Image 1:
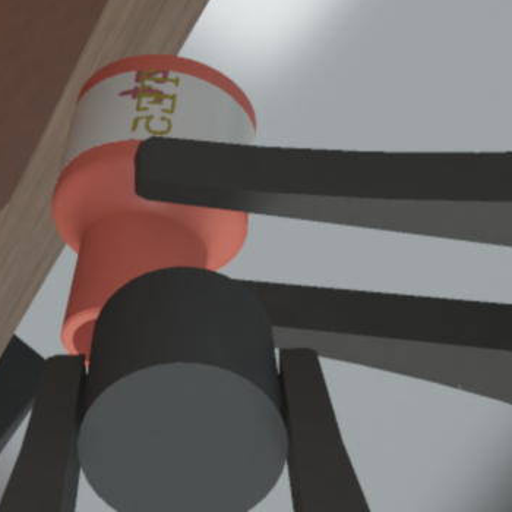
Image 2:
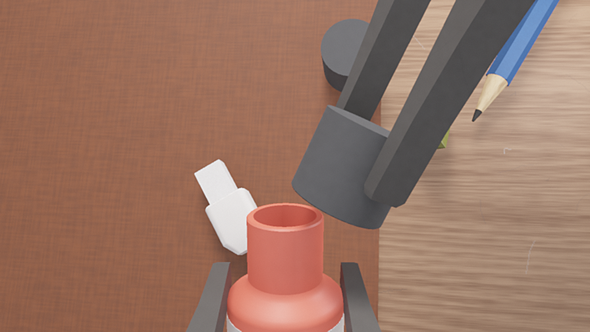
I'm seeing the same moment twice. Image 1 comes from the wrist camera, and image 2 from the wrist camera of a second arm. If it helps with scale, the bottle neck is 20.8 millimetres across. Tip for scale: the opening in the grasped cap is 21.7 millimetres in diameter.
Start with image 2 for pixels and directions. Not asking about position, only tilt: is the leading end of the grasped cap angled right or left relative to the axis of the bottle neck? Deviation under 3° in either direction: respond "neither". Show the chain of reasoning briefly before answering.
Leading end at (335, 203)
20 mm back along its center line: (371, 132)
If it were straight, that would be at (337, 125)
The difference has a component of 33.8 px right
At about 4.11 px/mm, that's 33.8 / 4.11 = 8.2 mm
Its back end leans asin(8.2 / 20) = 24° that way, so its leading end points left
So: Left

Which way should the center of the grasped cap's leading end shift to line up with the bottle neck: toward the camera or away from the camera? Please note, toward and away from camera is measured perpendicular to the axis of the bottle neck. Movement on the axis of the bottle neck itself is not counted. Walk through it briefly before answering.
Image 2: leading end at (335, 203), bottle neck at (285, 215)
Image 1: leading end at (182, 343), bottle neck at (128, 347)
Let g be the gap along the axis, d the offset away from image 2's camera, and s the offset to the right in image 2
s ≈ 13.2 mm
In image 2 it looks 2.9 mm out along the axis: 0.94 g + 0.35 d - 0.02 s = 2.9
In image 1 it looks 7.4 mm across the axis (right is positive): -0.98 d + 0.18 s = 7.4
Solving: g = 5.3 mm, d = -5.1 mm
So: Away

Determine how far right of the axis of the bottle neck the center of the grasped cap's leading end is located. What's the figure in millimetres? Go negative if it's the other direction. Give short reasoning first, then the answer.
Leading end at (335, 203), bottle neck at (285, 215)
Gap along the axis ≈ 5.2 mm
Pushed straight on, it lands at (335, 222)
Its miss has a component of 50.4 px right
Scale that way ≈ 3.81 px/mm
Offset = 50.4 / 3.81 = 13.2 mm
So: 13.2

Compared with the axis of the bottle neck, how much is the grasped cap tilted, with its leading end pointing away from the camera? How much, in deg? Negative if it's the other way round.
-1

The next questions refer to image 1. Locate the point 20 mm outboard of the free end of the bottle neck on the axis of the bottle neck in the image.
(107, 473)

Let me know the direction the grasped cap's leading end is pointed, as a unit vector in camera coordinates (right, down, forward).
[-0.01, -0.41, 0.91]

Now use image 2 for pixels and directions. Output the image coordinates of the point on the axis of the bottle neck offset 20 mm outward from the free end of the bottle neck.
(284, 142)

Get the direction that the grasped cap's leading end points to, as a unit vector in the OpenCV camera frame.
[-0.41, 0.89, 0.22]

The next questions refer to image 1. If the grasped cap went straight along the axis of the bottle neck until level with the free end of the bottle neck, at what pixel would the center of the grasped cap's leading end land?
(186, 311)

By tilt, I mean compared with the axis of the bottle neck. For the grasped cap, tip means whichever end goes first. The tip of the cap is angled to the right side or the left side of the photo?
It is angled to the left side.
